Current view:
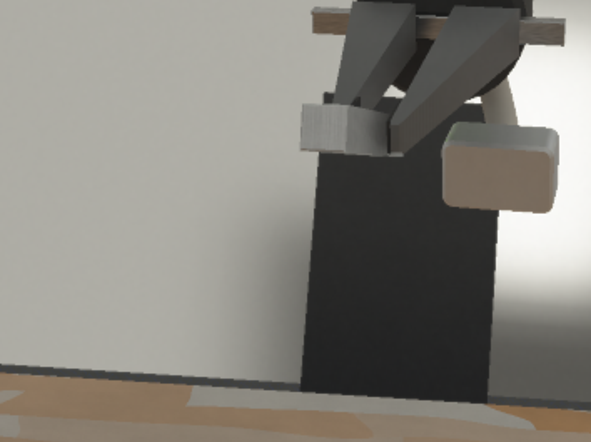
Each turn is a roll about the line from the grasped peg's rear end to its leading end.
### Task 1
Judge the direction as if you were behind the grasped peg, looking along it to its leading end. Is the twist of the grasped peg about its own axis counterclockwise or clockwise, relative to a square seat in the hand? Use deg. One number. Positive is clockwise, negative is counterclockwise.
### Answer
2
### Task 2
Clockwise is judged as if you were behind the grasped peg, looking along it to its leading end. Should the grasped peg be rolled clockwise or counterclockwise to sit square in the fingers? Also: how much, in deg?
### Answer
2° counterclockwise
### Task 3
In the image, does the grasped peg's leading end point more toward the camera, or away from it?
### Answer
Toward
